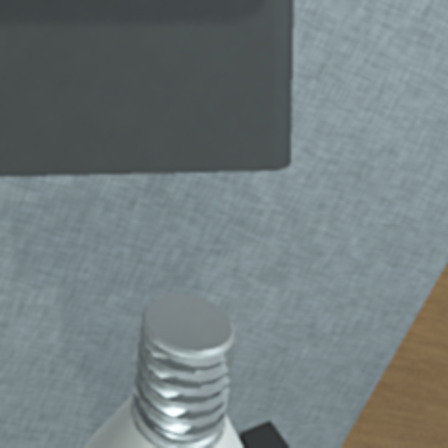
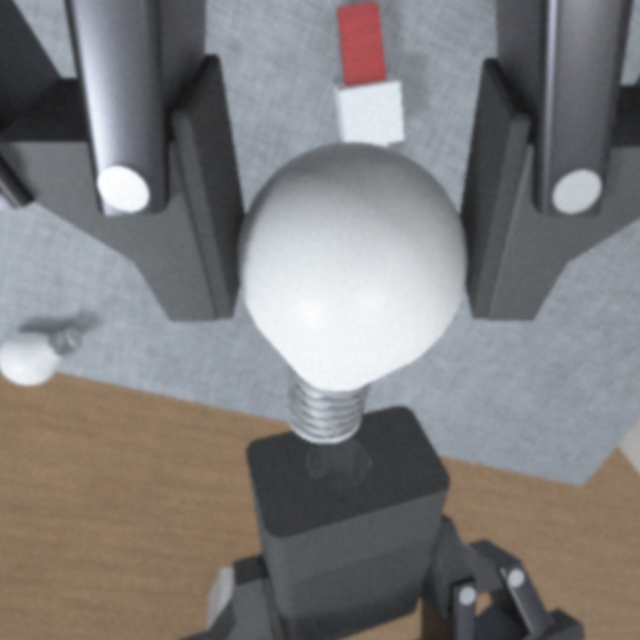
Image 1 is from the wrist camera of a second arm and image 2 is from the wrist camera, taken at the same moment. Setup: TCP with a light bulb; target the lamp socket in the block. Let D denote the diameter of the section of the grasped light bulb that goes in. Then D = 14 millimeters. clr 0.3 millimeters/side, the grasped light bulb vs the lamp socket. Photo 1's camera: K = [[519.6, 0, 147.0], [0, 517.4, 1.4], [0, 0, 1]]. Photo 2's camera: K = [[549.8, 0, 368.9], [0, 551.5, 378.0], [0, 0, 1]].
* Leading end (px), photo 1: [188, 320]
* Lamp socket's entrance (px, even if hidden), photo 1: [146, 133]
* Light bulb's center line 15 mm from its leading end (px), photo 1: [177, 419]
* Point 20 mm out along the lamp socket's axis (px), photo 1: [147, 255]
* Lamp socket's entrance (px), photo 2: [338, 461]
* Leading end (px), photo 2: [323, 414]
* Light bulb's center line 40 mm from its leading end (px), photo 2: [363, 213]
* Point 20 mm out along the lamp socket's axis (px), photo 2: [340, 400]
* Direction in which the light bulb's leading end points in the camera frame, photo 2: [-0.19, 0.69, 0.70]
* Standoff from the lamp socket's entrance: 25.6 mm
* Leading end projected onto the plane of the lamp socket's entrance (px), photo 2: [323, 495]
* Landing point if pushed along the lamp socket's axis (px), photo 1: [188, 151]

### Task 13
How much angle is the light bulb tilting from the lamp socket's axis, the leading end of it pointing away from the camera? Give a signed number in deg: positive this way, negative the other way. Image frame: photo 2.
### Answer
1

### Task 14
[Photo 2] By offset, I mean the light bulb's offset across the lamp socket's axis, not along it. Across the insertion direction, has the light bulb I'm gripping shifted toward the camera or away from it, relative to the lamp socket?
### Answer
It has shifted toward the camera.

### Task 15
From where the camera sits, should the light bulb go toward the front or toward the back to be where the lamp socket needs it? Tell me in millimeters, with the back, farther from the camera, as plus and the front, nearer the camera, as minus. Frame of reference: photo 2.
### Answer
+8.9 mm

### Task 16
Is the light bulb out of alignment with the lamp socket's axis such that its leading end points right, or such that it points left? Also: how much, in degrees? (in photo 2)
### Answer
Left, 8°

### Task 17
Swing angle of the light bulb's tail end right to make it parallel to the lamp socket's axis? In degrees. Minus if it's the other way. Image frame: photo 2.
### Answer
-8
